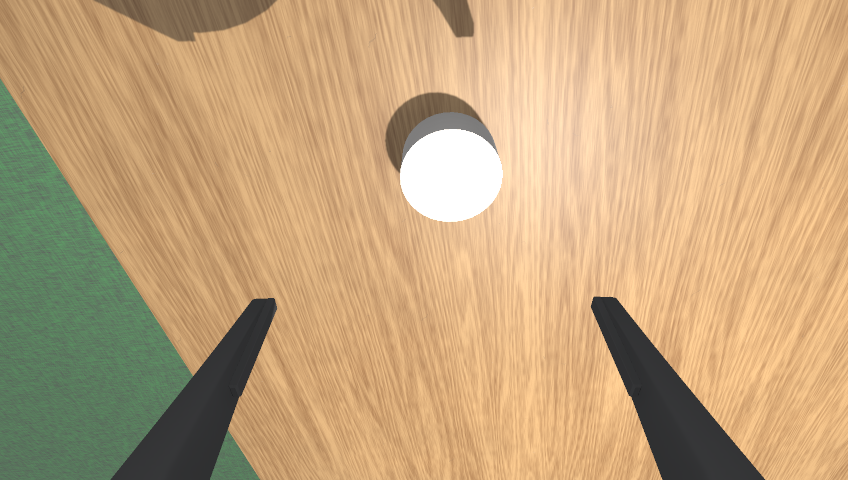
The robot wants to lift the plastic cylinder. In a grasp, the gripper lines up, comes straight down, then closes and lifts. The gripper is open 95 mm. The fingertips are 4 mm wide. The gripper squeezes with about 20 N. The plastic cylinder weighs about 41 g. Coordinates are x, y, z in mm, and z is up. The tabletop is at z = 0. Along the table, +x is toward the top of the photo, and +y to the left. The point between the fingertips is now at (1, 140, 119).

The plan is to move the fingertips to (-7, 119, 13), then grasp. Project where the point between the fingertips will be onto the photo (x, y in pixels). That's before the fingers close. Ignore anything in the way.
(473, 172)

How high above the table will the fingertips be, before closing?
13 mm

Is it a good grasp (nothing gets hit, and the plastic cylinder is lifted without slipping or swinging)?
Yes

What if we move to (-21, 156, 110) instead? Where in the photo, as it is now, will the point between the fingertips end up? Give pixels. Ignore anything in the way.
(386, 333)

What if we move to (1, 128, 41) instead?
(459, 183)

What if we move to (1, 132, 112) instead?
(460, 287)

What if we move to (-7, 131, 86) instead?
(457, 257)
